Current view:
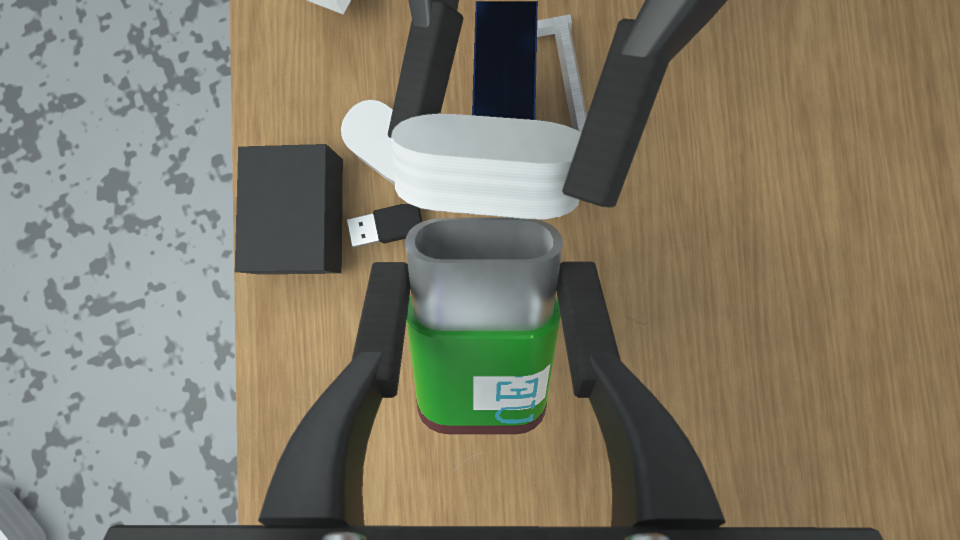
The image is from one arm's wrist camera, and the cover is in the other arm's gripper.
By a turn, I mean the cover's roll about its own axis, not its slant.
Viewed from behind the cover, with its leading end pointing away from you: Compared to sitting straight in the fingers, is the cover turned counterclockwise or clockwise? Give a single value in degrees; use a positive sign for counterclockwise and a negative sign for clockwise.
31.9

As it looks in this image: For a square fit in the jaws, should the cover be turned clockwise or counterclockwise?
clockwise

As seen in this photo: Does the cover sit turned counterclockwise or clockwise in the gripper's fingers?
counterclockwise

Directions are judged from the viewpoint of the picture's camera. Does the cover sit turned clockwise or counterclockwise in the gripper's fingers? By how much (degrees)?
31.9° counterclockwise
